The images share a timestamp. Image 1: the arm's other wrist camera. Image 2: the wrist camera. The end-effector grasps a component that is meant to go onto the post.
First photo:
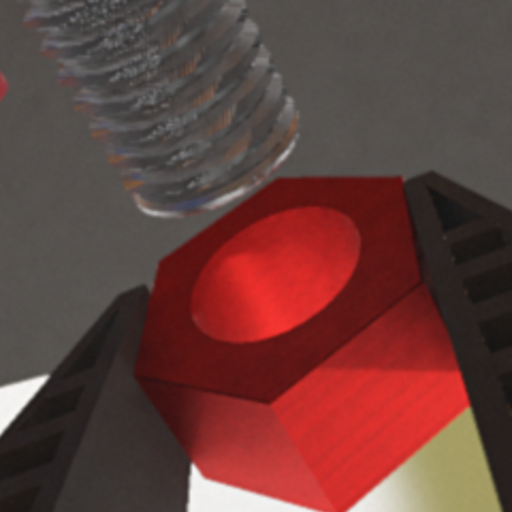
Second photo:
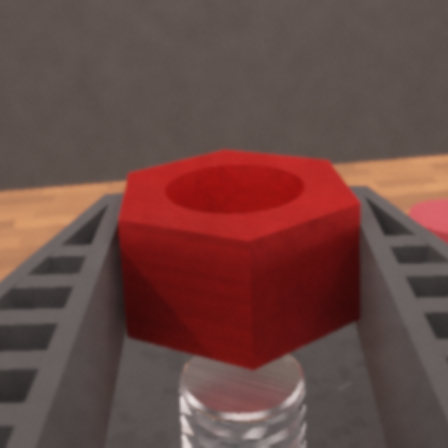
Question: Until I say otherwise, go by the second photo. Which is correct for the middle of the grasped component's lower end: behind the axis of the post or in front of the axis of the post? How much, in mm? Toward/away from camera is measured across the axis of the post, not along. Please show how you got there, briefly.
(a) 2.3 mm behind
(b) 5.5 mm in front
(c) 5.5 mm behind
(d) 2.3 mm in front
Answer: The second photo: leading end at x=239, y=295, post at x=241, y=373
The first photo: leading end at x=273, y=269, post at x=218, y=158
Let g be the gap along the axis, d the offset away from the second photo's camera, and s the offset to the right in the second photo
s ≈ 0.0 mm
In the second photo it looks 12.8 mm out along the axis: 0.82 g + 0.57 d = 12.8
In the first photo it looks 16.3 mm out along the axis: 0.89 g - 0.44 d - 0.12 s = 16.3
Solving: g = 17.2 mm, d = -2.3 mm
Answer: d
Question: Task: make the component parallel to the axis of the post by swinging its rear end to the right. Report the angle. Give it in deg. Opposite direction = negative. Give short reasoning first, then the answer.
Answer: Leading end at x=239, y=295
20 mm back along its center line: x=234, y=188
If it were straight, that would be at x=235, y=188
The difference has a component of 0.8 px to the left
At about 5.73 px/mm, that's 0.8 / 5.73 = 0.1 mm
Its rear end leans asin(0.1 / 20) = 0° that way
Answer: 0
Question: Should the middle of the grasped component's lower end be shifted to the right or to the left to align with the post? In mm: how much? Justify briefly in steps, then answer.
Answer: Leading end at x=239, y=295, post at x=241, y=373
Gap along the axis ≈ 17.2 mm
Pushed straight on, it lands at x=242, y=381
Its miss has a component of 0.1 px to the right
Scale that way ≈ 5.38 px/mm
Offset = 0.1 / 5.38 = 0.0 mm
Answer: 0.0 mm
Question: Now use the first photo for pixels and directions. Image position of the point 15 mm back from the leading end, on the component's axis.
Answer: x=318, y=348
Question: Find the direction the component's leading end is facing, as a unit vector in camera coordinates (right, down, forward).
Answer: [-0.41, -0.82, -0.39]
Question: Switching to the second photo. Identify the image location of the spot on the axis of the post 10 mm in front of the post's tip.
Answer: x=240, y=324
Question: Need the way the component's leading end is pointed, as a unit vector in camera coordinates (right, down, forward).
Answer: [0.04, 0.99, 0.16]
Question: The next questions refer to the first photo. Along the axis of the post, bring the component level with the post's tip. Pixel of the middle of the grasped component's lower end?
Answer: x=218, y=167
